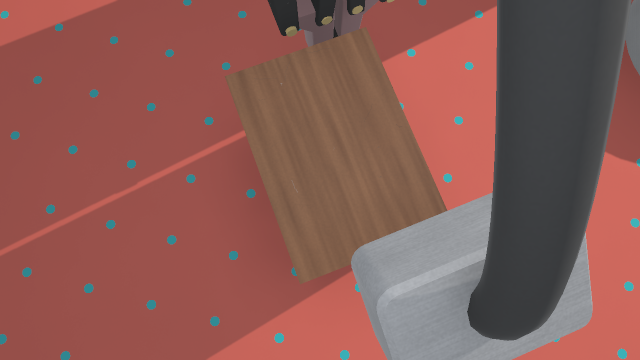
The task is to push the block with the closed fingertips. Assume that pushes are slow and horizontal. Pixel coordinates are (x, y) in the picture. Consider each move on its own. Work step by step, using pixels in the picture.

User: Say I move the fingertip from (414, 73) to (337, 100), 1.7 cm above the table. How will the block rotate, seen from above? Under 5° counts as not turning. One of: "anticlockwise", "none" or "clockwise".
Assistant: Center of mass: (332, 168)
Looking along the push, its line passes 3.5 cm right of the center of mass.
Pushing on the right turns it counterclockwise.
Answer: anticlockwise

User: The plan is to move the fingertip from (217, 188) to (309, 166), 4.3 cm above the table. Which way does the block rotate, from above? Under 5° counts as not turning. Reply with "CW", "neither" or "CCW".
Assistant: Center of mass: (332, 168)
Looking along the push, its line passes 0.1 cm left of the center of mass.
That leaves almost no lever to turn it.
Answer: neither

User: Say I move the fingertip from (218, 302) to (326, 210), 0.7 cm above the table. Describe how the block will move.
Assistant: Center of mass: (332, 168)
Looking along the push, its line passes 1.1 cm right of the center of mass.
Pushing on the right turns it counterclockwise.
Answer: It slides, and turns counterclockwise by about 35° (seen from above).
